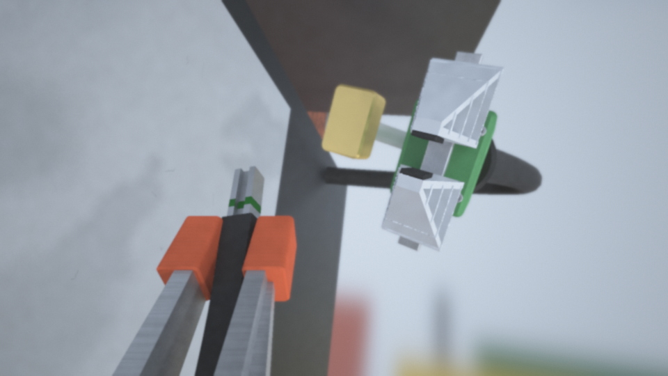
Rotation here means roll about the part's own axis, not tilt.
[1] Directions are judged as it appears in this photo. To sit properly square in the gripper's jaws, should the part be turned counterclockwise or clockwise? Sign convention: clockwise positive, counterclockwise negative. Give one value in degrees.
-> 13
